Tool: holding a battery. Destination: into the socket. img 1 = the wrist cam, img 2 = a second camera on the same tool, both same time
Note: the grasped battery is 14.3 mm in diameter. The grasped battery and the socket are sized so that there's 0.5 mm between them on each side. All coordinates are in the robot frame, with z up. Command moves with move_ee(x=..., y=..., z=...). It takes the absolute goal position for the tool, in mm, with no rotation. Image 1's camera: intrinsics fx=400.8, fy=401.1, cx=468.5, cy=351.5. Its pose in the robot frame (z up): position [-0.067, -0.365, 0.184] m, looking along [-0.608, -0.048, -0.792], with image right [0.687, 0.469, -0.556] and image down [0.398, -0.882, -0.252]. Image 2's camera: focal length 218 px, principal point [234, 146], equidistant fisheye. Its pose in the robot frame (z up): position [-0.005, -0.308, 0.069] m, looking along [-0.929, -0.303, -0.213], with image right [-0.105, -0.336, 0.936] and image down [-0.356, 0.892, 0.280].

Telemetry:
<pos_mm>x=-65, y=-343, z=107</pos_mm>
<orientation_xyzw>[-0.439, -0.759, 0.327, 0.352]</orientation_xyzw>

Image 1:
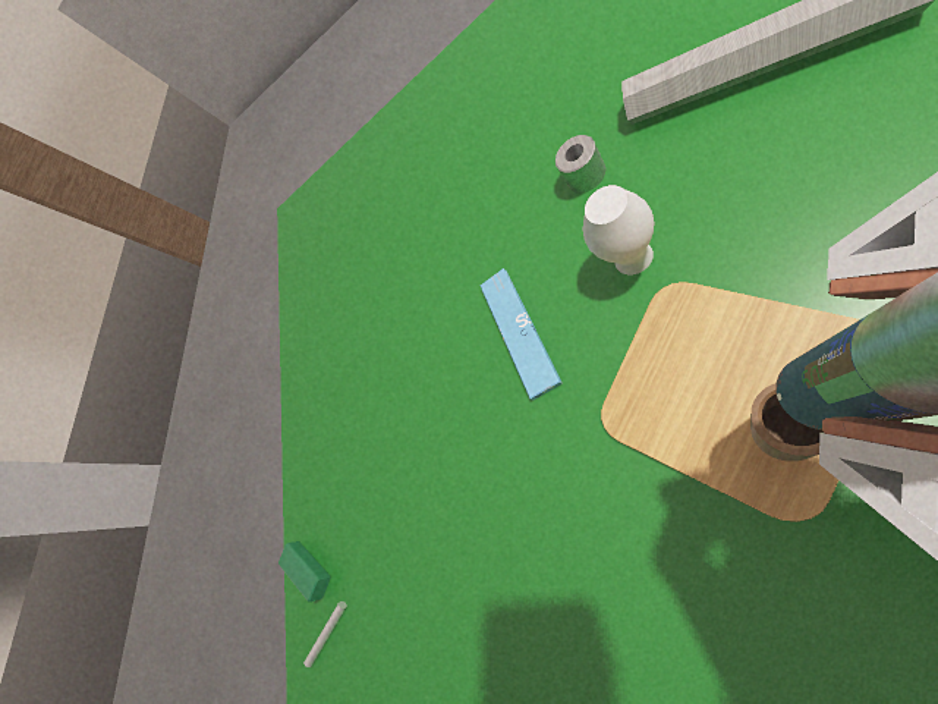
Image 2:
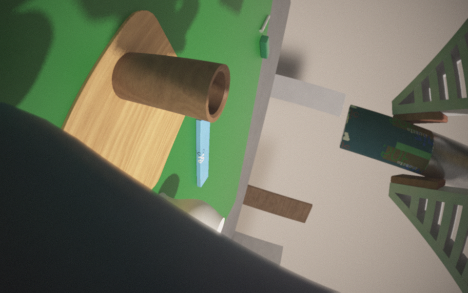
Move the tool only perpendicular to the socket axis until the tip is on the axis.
move_ee(x=-66, y=-343, z=107)

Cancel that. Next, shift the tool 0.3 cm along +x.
move_ee(x=-62, y=-343, z=107)
